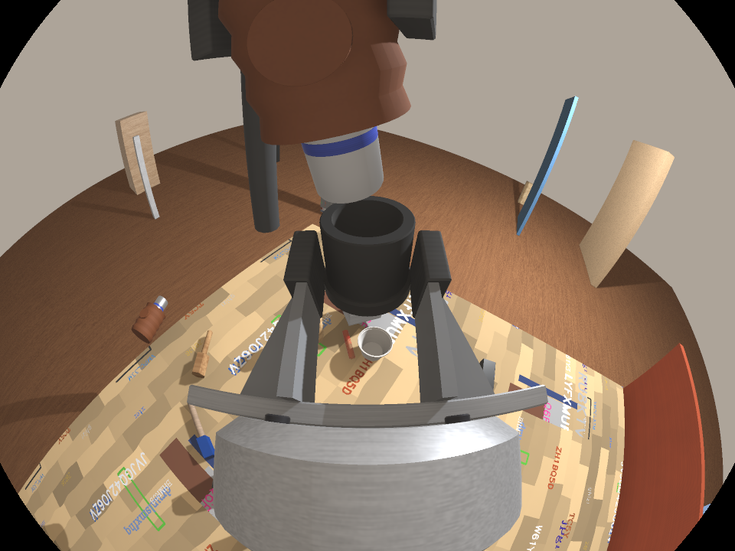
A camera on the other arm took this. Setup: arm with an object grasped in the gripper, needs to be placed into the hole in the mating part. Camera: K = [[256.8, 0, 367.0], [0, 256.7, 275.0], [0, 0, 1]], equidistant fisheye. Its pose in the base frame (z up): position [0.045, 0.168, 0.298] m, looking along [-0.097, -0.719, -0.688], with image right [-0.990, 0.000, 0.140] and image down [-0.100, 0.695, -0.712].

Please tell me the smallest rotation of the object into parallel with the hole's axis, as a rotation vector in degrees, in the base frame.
[8, -9, -1]
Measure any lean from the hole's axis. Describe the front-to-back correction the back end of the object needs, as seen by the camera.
Leaning away from the camera
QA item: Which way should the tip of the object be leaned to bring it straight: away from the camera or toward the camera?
The tip should be leaned 8° toward the camera.
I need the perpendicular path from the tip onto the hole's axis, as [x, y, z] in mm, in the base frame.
[-4.9, 0.5, 0.7]
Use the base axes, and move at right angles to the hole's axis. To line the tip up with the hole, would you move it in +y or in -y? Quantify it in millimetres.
+y, 0.5 mm
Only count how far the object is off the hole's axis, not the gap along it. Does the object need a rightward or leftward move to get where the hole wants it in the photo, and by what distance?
Rightward, 4.9 mm
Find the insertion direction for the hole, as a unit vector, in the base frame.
[-0.14, 0.00, -0.99]
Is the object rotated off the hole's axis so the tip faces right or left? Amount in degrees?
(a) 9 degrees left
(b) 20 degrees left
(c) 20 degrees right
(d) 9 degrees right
d
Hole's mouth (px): [367, 216]
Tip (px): [350, 184]
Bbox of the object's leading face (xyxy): [319, 168, 382, 203]
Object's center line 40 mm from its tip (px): [318, 45]
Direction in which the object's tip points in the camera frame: [0.15, 0.61, 0.78]
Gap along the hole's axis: 10.7 mm
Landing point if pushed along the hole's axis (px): [351, 215]
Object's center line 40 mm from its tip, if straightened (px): [346, 43]
